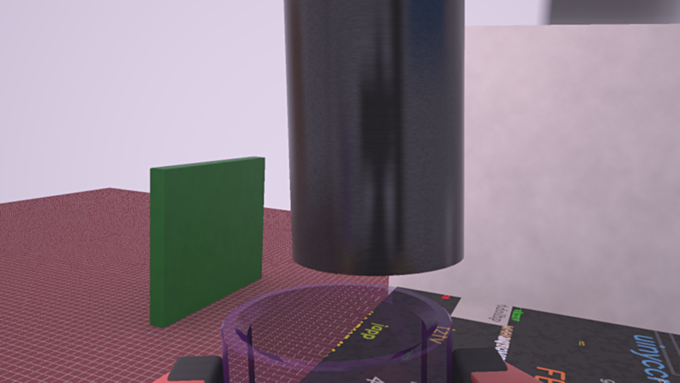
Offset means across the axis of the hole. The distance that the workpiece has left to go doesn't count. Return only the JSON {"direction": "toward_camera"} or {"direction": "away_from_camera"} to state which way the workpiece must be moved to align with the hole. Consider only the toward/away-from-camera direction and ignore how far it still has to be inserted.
{"direction": "toward_camera"}
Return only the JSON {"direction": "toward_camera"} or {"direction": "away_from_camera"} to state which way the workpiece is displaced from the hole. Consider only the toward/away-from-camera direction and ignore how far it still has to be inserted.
{"direction": "away_from_camera"}
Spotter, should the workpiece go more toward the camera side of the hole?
Yes
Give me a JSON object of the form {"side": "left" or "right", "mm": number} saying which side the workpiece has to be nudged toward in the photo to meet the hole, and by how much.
{"side": "left", "mm": 7.5}
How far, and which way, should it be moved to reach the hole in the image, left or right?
7.5 mm left
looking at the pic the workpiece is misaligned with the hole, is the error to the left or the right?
to the right
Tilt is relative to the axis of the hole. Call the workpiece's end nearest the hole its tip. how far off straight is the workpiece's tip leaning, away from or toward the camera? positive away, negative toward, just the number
-2°
